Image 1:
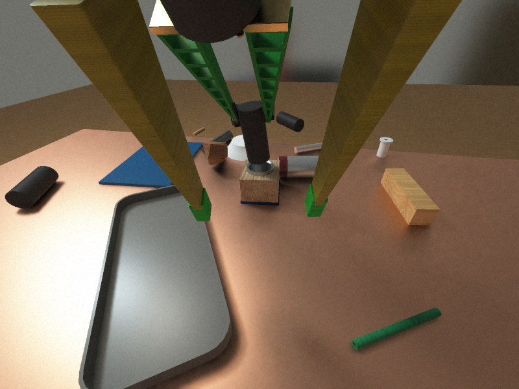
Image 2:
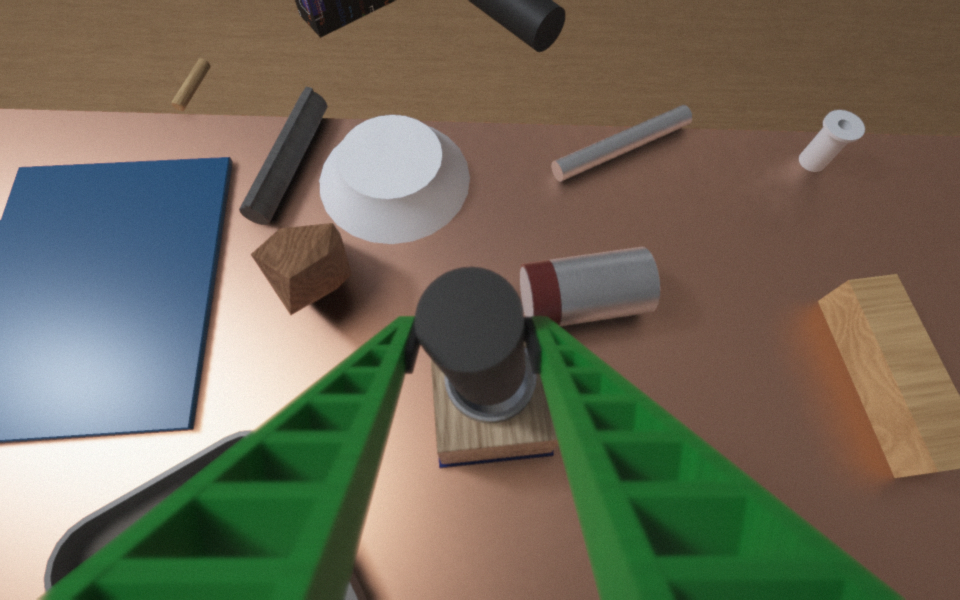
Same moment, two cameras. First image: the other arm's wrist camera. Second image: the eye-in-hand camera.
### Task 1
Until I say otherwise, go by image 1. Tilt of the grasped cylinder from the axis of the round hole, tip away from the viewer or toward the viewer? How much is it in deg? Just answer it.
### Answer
4° away

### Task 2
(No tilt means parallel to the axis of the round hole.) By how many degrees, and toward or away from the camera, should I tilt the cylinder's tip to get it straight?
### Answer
4 degrees, toward the camera.

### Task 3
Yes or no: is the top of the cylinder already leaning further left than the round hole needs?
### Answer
yes

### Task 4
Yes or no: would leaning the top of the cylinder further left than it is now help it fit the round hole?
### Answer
no

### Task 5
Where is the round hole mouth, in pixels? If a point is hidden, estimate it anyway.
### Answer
x=260, y=165

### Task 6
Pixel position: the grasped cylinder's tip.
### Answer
x=258, y=158

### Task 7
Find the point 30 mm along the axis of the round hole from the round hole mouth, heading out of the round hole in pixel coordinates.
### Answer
x=259, y=144

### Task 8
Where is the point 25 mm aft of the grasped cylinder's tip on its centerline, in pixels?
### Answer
x=255, y=140

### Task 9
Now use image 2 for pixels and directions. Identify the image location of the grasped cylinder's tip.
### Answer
x=487, y=367

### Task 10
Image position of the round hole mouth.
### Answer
x=490, y=374

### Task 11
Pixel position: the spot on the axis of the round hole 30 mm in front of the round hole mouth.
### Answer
x=492, y=350

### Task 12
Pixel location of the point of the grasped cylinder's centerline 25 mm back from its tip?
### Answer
x=482, y=353

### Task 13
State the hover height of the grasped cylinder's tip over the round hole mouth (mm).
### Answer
11

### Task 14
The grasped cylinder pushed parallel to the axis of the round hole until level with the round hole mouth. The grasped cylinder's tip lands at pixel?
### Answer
x=486, y=375

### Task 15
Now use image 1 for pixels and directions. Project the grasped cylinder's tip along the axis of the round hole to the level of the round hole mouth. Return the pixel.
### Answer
x=259, y=165
